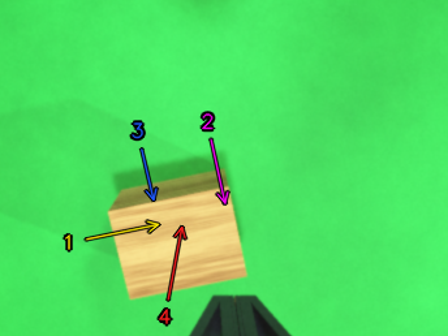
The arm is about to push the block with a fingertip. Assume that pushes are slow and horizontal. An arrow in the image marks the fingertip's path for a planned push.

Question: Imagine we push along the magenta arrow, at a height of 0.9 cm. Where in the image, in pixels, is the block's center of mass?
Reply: [180, 230]

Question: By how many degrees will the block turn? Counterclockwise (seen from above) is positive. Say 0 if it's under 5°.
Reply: -25
